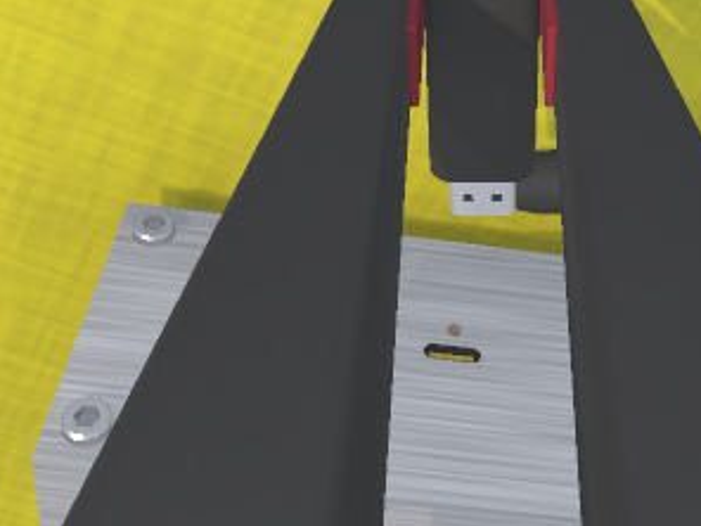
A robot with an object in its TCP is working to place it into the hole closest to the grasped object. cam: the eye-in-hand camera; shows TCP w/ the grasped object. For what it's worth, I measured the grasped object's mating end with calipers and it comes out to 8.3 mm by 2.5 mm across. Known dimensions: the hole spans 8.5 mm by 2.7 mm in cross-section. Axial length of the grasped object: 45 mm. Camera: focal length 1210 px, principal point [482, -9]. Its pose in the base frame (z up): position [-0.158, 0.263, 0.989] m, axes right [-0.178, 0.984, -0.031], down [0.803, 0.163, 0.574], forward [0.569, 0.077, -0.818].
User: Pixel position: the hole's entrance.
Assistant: [452, 353]
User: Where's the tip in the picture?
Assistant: [482, 209]
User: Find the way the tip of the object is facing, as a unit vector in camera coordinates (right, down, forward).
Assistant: [0.00, 0.82, 0.57]
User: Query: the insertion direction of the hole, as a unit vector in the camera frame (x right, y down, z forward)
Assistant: [-0.14, 0.81, 0.57]
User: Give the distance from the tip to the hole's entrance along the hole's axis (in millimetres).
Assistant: 34.7 mm
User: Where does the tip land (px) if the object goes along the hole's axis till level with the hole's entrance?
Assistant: [448, 379]
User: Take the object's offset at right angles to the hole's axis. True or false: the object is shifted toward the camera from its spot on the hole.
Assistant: True
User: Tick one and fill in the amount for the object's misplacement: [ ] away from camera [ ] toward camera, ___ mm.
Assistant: Toward camera, 4.6 mm
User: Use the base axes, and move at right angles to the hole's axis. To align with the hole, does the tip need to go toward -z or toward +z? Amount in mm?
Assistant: -z, 4.6 mm
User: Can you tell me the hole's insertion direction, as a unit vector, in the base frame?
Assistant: [1.00, 0.04, 0.00]
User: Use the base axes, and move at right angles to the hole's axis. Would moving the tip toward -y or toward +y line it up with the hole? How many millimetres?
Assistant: +y, 0.3 mm
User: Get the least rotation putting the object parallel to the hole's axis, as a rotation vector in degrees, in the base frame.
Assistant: [0, 0, -8]
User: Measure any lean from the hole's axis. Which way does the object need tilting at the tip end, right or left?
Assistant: Left
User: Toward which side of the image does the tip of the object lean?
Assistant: Right
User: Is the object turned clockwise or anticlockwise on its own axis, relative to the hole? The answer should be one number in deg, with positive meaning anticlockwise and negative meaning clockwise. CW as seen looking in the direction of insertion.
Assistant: 2
